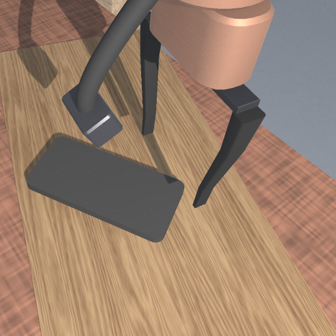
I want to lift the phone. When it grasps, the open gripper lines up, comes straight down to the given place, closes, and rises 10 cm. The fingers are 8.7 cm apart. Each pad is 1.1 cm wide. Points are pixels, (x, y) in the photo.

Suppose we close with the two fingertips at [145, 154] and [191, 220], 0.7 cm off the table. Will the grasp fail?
Yes.
